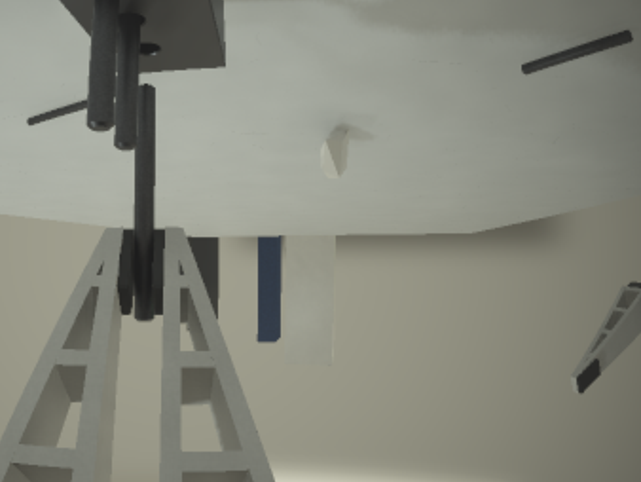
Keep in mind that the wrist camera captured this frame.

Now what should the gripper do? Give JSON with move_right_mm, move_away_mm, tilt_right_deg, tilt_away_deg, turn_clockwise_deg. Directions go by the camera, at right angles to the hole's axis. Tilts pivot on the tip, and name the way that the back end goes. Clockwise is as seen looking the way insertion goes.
{"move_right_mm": 0.0, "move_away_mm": -0.6, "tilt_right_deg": 0, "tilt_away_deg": 0, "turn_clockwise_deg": 0}
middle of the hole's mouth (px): [146, 49]
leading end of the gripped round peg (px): [145, 86]
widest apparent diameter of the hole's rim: 27 px
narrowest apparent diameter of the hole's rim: 12 px
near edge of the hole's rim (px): [146, 43]
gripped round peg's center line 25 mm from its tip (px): [144, 187]
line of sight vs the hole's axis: 64°
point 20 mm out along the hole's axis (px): [145, 125]
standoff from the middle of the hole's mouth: 9.9 mm
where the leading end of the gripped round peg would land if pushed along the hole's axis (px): [146, 50]
